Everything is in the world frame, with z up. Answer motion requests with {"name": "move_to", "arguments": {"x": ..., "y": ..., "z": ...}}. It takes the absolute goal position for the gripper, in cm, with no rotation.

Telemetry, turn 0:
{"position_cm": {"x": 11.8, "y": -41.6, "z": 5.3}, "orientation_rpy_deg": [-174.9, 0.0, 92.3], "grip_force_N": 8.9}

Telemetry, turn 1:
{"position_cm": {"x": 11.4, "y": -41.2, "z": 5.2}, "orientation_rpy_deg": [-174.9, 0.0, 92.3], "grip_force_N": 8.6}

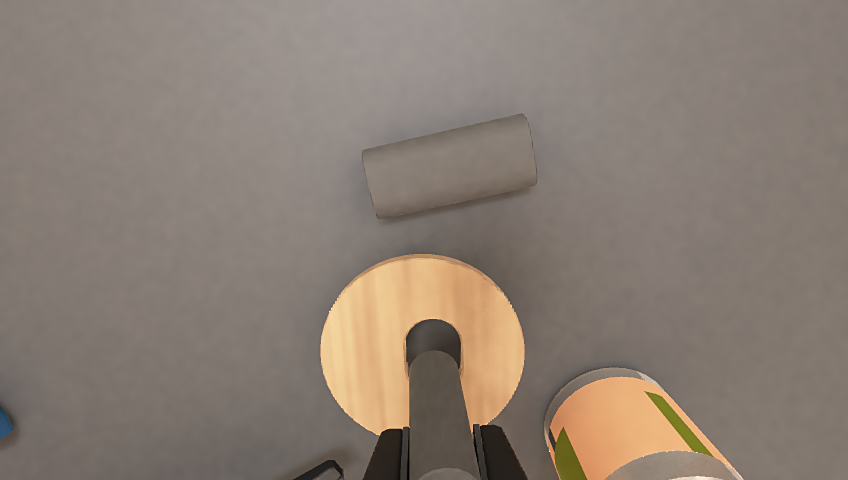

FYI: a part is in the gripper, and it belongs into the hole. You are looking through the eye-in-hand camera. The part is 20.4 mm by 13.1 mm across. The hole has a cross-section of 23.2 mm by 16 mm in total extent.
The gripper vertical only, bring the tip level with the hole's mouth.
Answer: {"name": "move_to", "arguments": {"x": 11.4, "y": -41.2, "z": 4.1}}
